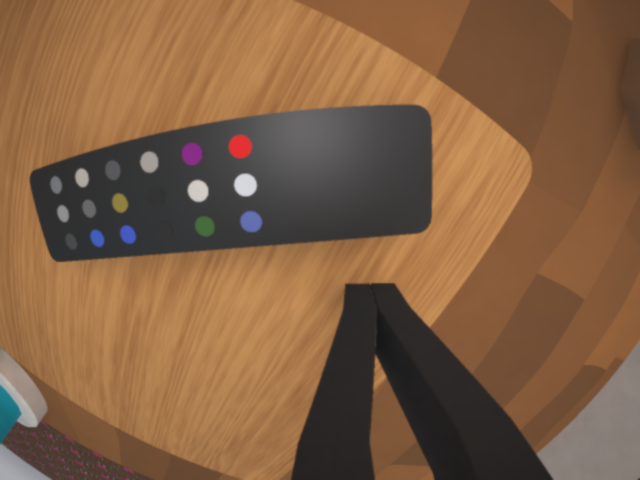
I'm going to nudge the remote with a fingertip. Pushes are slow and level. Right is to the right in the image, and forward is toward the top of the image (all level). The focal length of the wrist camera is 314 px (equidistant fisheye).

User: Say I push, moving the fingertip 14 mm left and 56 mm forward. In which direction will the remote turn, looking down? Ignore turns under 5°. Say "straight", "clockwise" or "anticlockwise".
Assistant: anticlockwise

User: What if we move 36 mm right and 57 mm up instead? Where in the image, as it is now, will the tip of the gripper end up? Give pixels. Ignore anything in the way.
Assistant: (516, 403)
